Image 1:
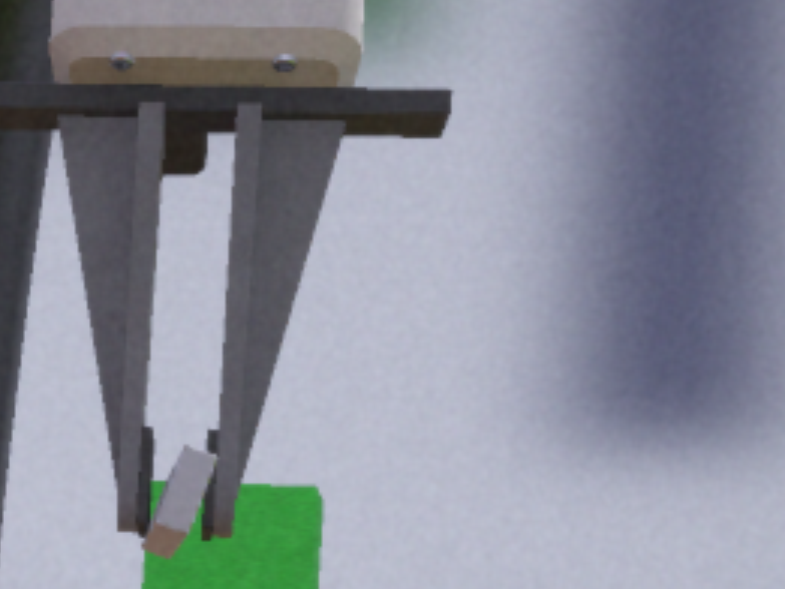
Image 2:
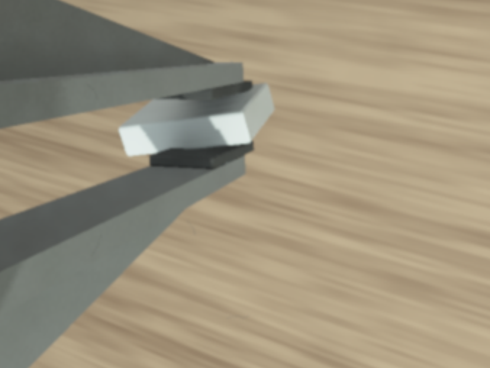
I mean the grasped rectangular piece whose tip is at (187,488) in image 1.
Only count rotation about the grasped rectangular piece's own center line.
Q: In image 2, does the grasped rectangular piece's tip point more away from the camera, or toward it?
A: Away
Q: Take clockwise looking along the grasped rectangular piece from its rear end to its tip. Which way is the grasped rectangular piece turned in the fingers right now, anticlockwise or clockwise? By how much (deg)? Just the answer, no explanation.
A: Anticlockwise, 17°
